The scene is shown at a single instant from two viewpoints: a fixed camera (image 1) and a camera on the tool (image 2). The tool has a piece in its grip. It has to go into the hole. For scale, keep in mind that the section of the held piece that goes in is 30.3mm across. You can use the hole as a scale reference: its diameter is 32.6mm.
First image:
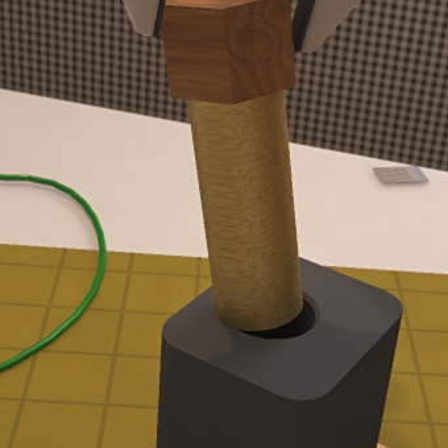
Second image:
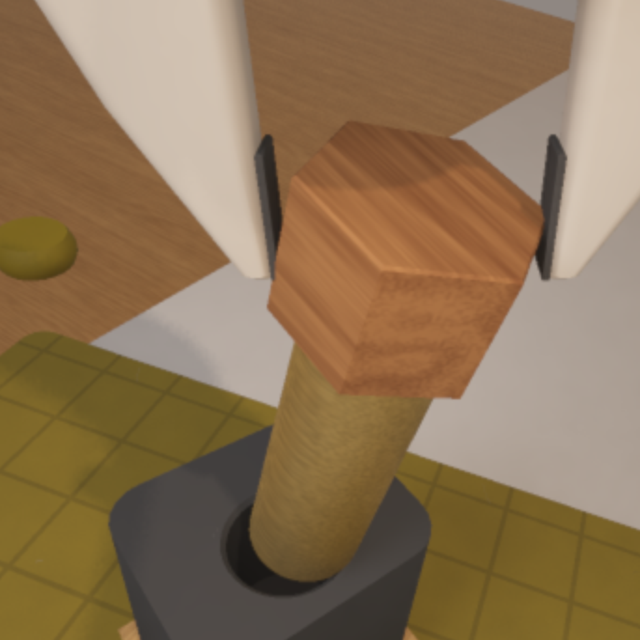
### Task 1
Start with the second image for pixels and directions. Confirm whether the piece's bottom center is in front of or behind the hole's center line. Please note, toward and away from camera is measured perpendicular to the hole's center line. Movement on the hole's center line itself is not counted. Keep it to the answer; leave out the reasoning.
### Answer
behind
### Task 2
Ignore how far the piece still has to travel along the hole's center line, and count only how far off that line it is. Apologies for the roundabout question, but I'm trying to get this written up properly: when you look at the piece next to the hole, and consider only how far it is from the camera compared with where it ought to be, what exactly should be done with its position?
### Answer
Move it closer to the camera
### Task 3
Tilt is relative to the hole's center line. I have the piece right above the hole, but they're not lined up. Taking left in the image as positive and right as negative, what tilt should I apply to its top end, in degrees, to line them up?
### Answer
9°
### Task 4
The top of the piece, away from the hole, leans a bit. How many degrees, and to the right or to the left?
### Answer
9° to the right
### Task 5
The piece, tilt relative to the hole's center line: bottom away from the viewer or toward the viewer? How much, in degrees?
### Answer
away, 7°
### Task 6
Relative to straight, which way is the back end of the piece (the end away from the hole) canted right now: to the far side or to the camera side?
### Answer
Camera side
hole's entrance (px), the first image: [270, 309]
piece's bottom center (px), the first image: [259, 306]
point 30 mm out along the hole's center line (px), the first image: [278, 235]
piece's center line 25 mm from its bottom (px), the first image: [252, 243]
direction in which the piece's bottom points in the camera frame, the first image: [0.09, 0.87, 0.48]
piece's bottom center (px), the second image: [305, 528]
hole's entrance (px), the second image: [287, 538]
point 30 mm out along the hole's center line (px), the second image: [288, 468]
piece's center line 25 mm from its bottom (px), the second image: [323, 480]
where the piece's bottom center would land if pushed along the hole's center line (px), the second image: [305, 534]
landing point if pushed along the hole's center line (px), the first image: [258, 313]
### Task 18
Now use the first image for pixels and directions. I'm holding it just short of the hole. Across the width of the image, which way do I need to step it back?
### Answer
To the right.
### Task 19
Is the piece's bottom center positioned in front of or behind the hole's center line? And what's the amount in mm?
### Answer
in front, 3.4 mm
